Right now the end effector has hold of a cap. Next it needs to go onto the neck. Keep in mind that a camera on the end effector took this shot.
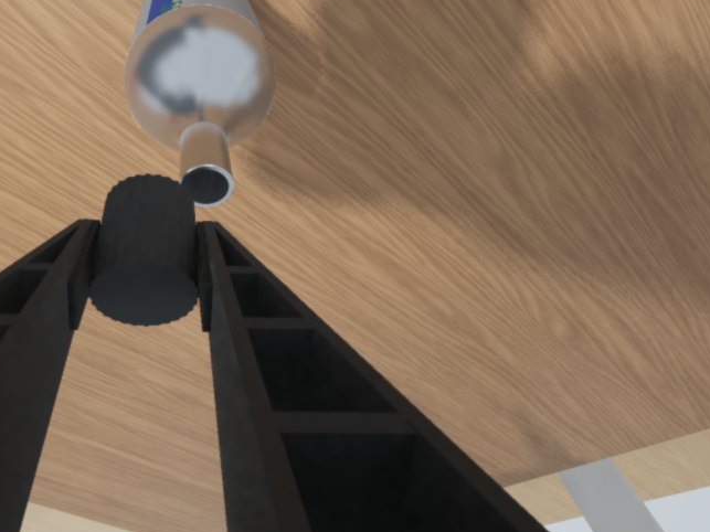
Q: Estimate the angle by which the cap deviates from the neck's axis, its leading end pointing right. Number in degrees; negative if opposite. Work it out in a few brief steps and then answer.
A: Leading end at (149, 207)
10 mm back along its center line: (147, 248)
If it were straight, that would be at (146, 246)
The difference has a component of 0.8 px right
At about 5.76 px/mm, that's 0.8 / 5.76 = 0.1 mm
Its tail end leans asin(0.1 / 10) = 1° that way, so its leading end points left
Answer: -1

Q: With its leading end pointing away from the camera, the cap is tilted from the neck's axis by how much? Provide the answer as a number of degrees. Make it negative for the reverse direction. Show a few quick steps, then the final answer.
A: If it were straight, the cap would be seen about 42° from end-on
It's seen about 46° from end-on
Its tail end leans 46 - 42 = 4° farther from the camera, so its leading end points closer to the camera
Answer: -4

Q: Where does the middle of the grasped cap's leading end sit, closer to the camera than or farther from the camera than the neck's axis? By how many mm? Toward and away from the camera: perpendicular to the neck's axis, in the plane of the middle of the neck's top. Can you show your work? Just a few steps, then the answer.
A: Leading end at (149, 207), neck at (206, 187)
Gap along the axis ≈ 3.9 mm
Pushed straight on, it lands at (151, 194)
Its miss has a component of 7.7 px farther from the camera
Scale that way ≈ 3.87 px/mm
Offset = 7.7 / 3.87 = 2.0 mm
Answer: Farther, 2.0 mm

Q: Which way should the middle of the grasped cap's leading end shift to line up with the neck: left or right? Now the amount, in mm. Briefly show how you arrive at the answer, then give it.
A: Leading end at (149, 207), neck at (206, 187)
Gap along the axis ≈ 3.9 mm
Pushed straight on, it lands at (151, 194)
Its miss has a component of 55.2 px left
Scale that way ≈ 5.03 px/mm
Offset = 55.2 / 5.03 = 11.0 mm
Answer: Right, 11.0 mm

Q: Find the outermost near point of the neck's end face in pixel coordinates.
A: (207, 165)

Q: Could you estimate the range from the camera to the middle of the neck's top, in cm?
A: 8.5 cm
